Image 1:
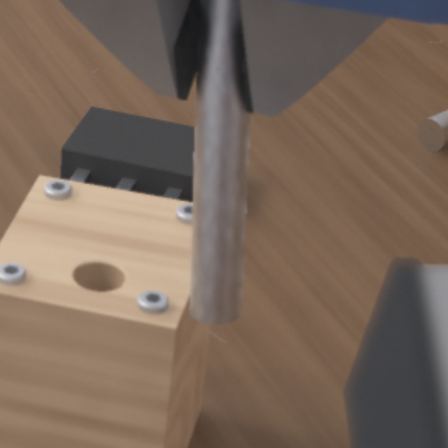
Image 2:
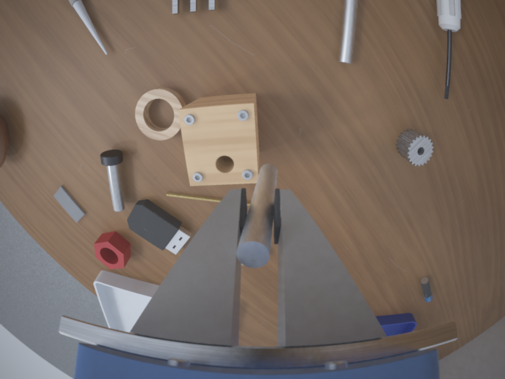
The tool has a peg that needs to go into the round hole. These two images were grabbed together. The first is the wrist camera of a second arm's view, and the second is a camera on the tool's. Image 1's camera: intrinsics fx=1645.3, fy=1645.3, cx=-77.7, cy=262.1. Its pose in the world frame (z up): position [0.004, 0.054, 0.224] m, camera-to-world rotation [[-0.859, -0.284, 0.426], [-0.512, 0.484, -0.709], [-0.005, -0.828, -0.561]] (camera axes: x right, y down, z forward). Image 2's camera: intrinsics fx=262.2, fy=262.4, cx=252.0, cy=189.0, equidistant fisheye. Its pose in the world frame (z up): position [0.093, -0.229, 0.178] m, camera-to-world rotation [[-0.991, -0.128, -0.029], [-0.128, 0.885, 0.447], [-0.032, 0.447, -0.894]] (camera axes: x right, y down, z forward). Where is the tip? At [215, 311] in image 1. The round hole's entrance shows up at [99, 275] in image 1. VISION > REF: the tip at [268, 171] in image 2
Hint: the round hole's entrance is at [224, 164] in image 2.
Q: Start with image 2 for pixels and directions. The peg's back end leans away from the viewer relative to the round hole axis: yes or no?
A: no
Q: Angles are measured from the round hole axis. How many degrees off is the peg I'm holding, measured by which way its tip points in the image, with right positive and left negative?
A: 5°
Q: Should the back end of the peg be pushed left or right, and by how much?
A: Right, 5°
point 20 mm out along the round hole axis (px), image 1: [105, 183]
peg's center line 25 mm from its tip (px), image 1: [220, 185]
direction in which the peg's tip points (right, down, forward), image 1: [0.05, 0.88, 0.47]
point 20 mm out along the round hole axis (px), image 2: [219, 180]
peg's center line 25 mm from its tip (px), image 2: [265, 189]
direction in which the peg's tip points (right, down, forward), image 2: [0.11, -0.37, 0.92]
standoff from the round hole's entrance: 0.7 mm
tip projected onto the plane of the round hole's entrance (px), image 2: [268, 171]
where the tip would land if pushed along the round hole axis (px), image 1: [214, 314]
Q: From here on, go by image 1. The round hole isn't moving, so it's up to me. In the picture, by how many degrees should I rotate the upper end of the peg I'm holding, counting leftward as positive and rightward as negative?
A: -4°
